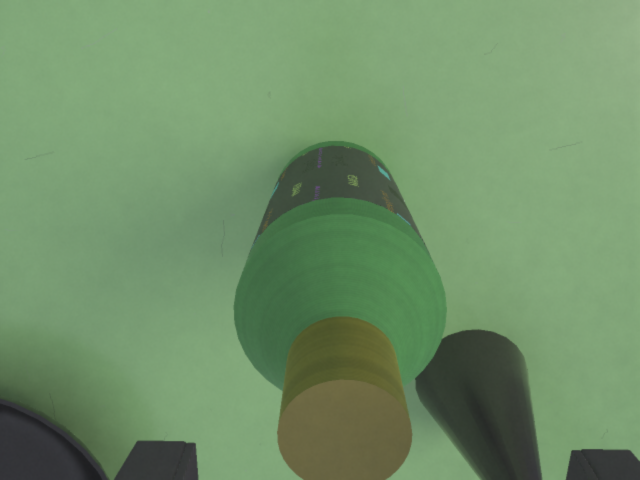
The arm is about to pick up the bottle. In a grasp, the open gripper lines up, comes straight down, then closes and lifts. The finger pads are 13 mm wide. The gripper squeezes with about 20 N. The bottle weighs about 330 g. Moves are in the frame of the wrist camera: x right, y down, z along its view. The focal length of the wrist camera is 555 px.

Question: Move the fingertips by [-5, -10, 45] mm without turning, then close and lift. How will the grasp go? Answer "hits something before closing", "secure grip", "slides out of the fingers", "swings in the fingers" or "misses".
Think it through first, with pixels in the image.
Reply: Open fingertips: [217, 360] and [466, 364]
Their height above the table: 154 mm
Way in: clear.
The fingers overlap it by 28 mm from their tips.
Width at the pads: 27 mm
Once gripped, the pads press on it head-on.
Weight: about 330 g
Center of mass: [337, 253], 1 mm horizontally from the middle of where it's gripped
The pads can hold that.
Answer: secure grip
